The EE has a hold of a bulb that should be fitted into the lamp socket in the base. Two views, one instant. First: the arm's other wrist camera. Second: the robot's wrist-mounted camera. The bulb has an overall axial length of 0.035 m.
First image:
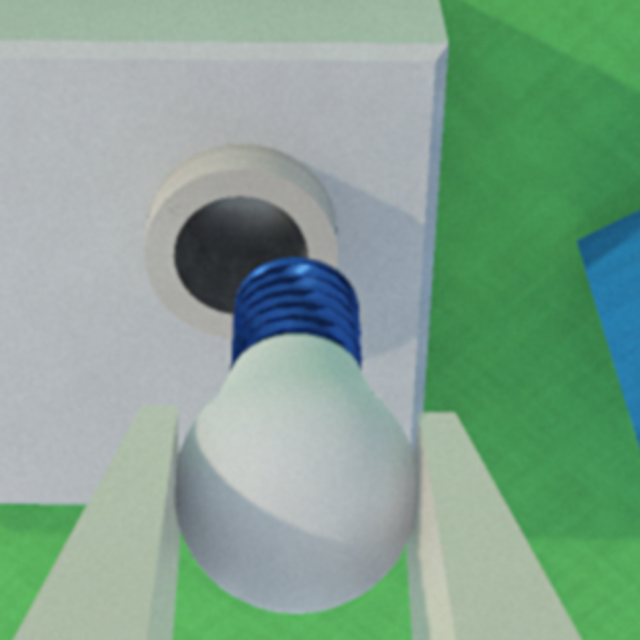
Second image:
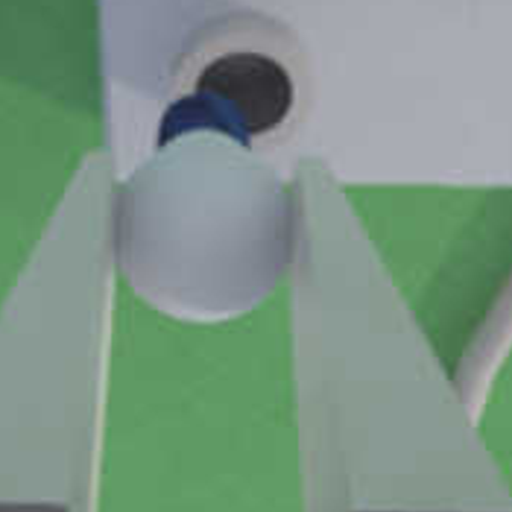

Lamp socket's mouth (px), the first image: (240, 257)
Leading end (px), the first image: (296, 304)
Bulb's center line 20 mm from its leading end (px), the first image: (296, 449)
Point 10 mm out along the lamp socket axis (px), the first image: (238, 308)
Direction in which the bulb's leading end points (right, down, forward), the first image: [0.01, -0.67, 0.74]
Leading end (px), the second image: (203, 132)
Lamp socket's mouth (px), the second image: (243, 95)
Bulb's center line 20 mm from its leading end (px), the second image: (203, 207)
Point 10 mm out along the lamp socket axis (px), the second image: (245, 135)
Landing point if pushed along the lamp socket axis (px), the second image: (203, 95)
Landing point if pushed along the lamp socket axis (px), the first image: (296, 257)
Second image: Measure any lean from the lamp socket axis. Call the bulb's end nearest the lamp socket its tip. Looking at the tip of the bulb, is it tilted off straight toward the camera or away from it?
Away
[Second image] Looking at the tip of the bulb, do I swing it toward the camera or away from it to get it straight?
Toward
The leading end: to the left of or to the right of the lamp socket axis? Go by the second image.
Left
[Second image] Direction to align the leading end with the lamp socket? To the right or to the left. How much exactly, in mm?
5.5 mm right
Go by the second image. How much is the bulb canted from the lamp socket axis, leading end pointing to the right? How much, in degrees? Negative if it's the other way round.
0
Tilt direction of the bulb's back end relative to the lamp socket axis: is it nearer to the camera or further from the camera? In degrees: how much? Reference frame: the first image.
7° further
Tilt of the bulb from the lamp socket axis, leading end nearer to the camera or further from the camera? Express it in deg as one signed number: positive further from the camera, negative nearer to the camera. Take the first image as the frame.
-7
